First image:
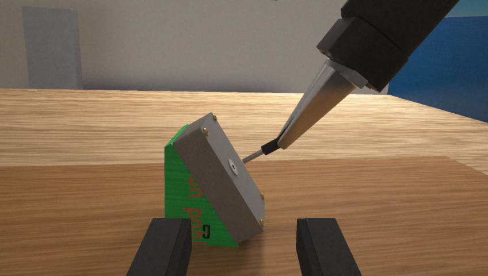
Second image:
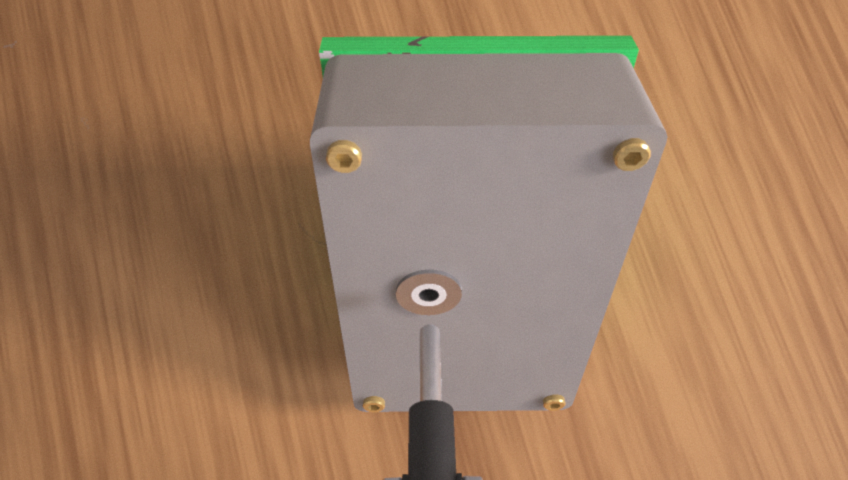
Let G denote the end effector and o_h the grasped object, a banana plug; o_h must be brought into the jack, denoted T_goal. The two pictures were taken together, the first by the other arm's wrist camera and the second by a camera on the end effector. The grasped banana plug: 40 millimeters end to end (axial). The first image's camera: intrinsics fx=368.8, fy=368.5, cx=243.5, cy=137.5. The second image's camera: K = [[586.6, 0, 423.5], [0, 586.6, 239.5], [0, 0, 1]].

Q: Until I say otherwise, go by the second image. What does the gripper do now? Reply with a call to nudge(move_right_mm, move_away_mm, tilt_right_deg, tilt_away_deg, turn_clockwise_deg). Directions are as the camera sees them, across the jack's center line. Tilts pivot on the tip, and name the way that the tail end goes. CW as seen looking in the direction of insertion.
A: nudge(0.0, 0.0, 0, 0, 0)
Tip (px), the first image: (243, 161)
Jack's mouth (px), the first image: (233, 166)
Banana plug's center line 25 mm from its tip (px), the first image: (271, 146)
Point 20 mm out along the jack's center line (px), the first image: (255, 154)
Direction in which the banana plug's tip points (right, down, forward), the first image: [-0.86, 0.47, 0.18]
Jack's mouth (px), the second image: (428, 295)
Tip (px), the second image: (429, 328)
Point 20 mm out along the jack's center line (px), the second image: (430, 378)
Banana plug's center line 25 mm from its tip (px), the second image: (431, 448)
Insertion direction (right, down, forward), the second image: [-0.01, -0.71, 0.70]
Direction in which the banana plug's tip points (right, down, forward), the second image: [-0.01, -0.71, 0.70]
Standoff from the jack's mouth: 9 mm
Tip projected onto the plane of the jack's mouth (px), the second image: (428, 295)
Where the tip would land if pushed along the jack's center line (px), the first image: (233, 166)
